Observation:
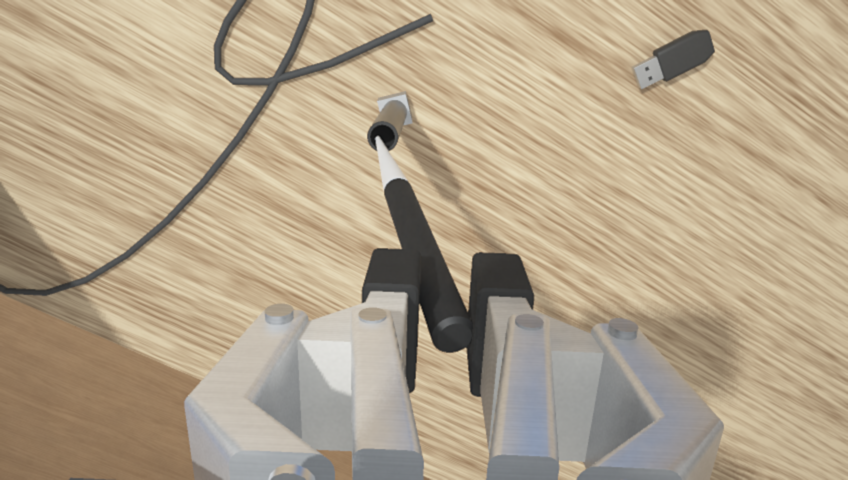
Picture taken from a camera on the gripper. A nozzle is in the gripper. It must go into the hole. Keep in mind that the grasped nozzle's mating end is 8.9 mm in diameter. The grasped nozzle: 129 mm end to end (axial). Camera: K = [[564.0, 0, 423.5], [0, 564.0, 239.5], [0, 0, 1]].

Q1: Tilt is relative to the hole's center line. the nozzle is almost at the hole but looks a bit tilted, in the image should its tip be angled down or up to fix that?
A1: its tip should be angled down.
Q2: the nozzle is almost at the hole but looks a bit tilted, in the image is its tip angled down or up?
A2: its tip is angled up.
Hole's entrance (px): [382, 137]
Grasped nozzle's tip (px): [377, 138]
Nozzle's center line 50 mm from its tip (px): [396, 186]
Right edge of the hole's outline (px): [395, 137]
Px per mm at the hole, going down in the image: 2.5
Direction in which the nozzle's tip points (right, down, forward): [-0.19, -0.46, 0.87]
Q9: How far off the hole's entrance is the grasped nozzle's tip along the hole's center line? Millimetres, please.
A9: Can't tell exactly when looking along the axis: probably 0 to 20 mm. A side view would settle it.
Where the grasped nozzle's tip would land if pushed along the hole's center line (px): [378, 137]
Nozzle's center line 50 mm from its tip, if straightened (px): [362, 168]
